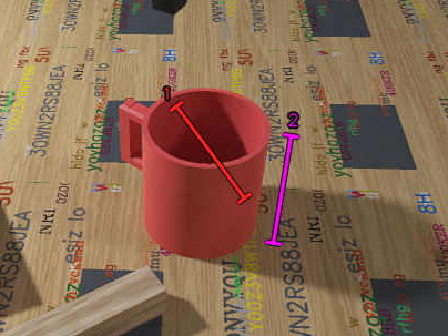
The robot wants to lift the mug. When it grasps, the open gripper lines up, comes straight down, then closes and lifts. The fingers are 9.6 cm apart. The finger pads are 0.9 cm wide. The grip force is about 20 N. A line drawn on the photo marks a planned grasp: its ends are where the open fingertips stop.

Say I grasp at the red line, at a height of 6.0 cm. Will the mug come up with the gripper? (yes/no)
yes
